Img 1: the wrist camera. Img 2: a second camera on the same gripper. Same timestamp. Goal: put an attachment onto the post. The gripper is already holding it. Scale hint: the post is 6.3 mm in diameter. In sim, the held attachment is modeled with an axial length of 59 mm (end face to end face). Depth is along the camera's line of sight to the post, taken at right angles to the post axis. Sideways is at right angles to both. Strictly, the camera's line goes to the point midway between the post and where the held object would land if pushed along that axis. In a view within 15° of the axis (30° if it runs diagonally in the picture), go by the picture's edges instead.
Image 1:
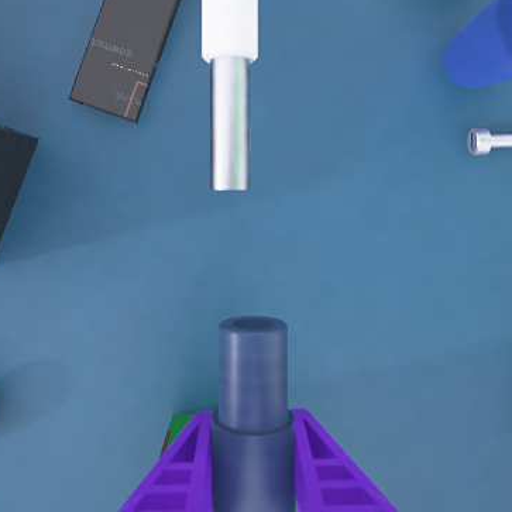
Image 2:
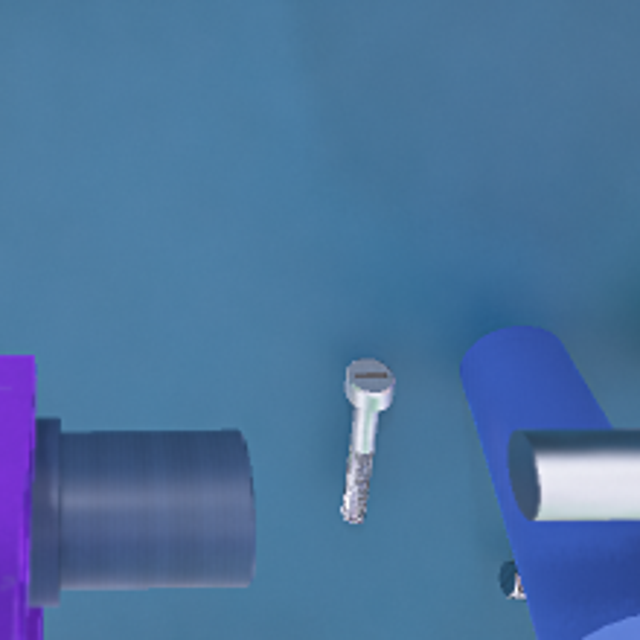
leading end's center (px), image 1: (253, 323)
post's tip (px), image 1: (230, 189)
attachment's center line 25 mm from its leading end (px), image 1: (253, 485)
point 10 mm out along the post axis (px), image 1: (230, 253)
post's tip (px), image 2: (523, 474)
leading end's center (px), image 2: (245, 506)
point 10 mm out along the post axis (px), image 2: (392, 476)
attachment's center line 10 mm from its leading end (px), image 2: (116, 507)
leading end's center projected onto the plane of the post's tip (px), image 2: (513, 502)
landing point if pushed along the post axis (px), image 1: (252, 189)
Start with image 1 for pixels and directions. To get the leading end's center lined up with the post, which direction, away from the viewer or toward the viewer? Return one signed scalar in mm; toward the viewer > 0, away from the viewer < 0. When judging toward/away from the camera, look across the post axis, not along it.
0
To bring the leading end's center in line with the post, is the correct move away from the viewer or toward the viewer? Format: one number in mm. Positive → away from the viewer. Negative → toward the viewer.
0
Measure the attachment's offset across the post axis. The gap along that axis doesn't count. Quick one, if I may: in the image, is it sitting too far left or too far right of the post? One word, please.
right
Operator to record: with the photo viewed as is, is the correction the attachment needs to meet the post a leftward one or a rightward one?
Leftward
